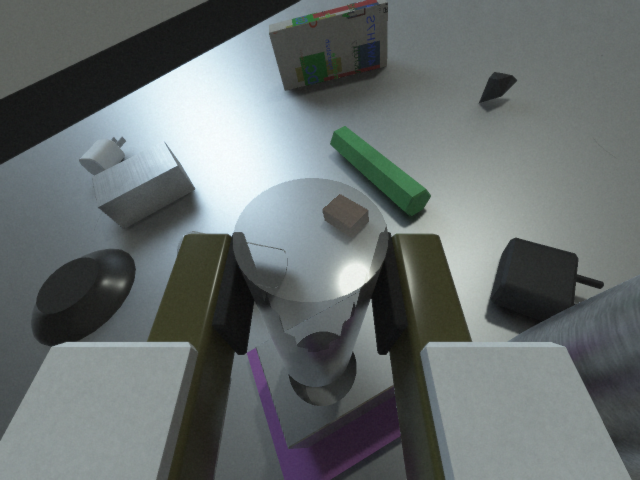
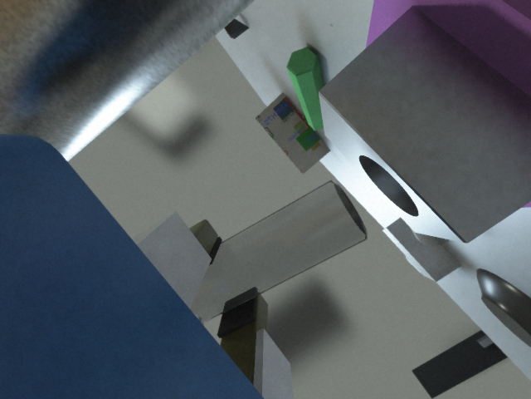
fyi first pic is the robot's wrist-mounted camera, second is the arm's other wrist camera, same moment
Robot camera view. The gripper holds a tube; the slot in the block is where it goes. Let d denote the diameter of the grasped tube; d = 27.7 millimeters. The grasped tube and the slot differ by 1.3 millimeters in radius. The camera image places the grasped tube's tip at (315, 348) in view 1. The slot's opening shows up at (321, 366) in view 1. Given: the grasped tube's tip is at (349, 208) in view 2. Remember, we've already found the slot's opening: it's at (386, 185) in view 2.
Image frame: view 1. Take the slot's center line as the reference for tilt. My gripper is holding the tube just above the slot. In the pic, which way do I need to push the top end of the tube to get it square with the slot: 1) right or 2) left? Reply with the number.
2
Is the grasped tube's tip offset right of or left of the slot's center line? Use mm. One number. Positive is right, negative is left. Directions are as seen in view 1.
0.3
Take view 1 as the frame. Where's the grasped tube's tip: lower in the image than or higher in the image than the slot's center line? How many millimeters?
Higher, 3.3 mm
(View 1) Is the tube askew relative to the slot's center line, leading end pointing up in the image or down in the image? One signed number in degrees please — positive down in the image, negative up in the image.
1
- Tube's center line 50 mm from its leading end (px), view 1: (313, 294)
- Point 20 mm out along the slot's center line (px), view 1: (312, 354)
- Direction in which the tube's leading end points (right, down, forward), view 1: [0.00, 0.59, 0.81]
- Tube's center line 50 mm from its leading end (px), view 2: (246, 264)
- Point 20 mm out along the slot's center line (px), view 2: (343, 218)
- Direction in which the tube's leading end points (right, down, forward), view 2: [0.85, -0.50, -0.15]
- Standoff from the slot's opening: 15.5 mm
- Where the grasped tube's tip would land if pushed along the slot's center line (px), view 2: (381, 183)
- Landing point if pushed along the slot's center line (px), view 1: (322, 358)
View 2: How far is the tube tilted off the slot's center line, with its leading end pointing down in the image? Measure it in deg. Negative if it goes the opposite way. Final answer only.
9
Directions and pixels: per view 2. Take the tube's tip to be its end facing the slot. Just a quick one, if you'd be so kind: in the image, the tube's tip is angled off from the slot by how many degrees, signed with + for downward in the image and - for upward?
+9°
